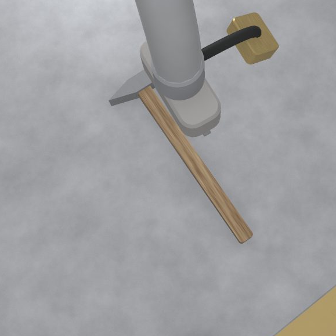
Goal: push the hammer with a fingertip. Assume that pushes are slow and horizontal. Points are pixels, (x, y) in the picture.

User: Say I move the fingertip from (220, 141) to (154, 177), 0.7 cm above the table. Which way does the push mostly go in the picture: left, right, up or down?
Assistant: left

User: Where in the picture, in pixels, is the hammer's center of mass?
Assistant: (149, 95)

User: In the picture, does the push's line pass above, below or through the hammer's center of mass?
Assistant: Below it

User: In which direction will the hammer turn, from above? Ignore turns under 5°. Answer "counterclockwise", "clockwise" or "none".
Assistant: clockwise
